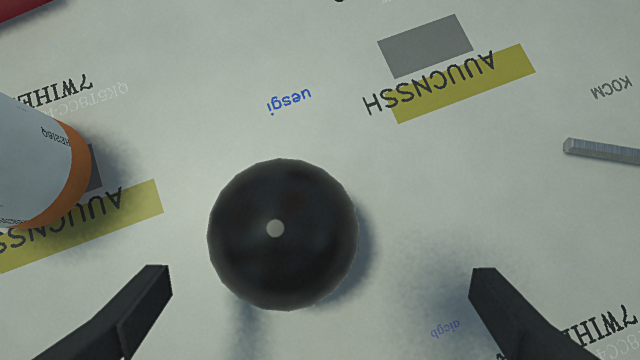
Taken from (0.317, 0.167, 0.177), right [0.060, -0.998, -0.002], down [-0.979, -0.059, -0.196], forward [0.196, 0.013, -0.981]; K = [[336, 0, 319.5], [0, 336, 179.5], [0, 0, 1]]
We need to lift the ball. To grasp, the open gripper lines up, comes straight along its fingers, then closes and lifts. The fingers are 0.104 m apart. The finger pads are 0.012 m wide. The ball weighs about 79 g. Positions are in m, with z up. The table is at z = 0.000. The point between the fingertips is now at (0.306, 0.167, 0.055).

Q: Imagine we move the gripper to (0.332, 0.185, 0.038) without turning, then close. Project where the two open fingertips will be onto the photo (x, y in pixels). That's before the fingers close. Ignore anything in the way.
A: (153, 207) and (405, 210)

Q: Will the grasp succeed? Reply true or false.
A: true
